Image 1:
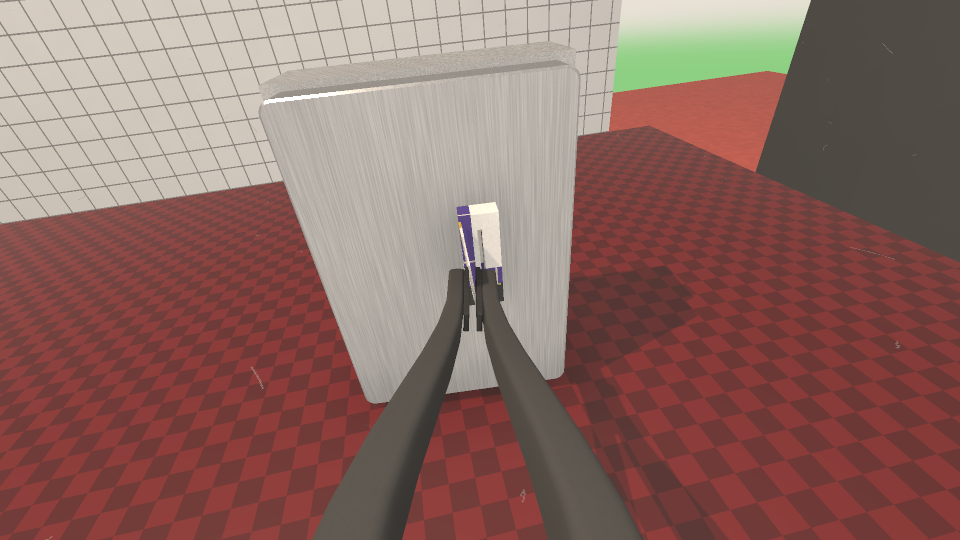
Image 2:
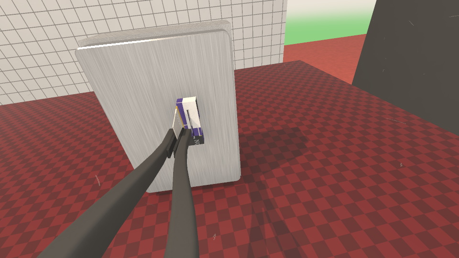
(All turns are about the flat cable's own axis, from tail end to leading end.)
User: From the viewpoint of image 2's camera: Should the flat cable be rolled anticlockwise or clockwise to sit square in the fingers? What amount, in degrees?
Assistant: 11° clockwise
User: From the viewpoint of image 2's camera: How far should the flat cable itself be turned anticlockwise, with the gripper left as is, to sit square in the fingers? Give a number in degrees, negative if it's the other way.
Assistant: -11
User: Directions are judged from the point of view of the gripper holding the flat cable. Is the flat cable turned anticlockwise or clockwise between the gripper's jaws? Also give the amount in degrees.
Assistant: 11° anticlockwise
